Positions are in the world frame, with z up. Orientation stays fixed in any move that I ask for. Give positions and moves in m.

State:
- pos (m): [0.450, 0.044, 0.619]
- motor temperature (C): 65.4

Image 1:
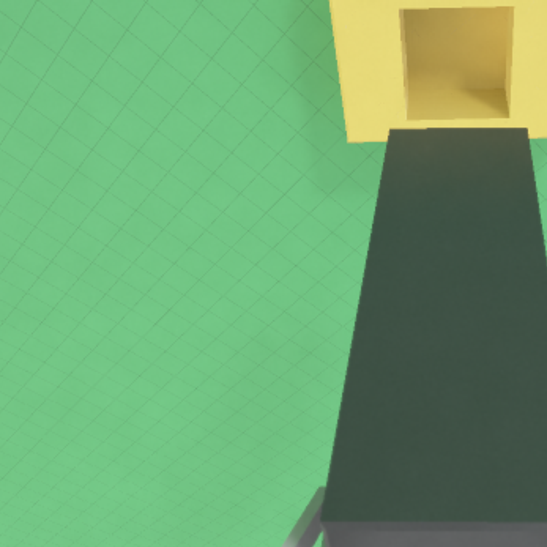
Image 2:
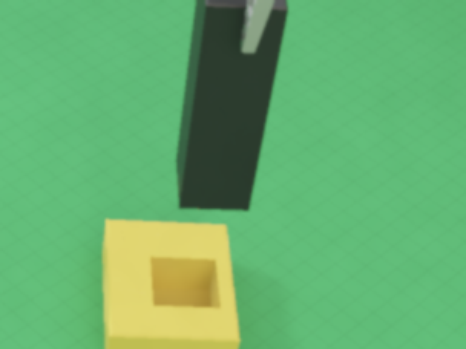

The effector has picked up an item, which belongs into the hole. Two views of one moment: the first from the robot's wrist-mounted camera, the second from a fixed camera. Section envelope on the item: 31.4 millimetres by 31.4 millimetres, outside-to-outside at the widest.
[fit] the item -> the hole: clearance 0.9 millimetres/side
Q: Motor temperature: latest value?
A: 65.4 C
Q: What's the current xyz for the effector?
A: [0.450, 0.044, 0.619]
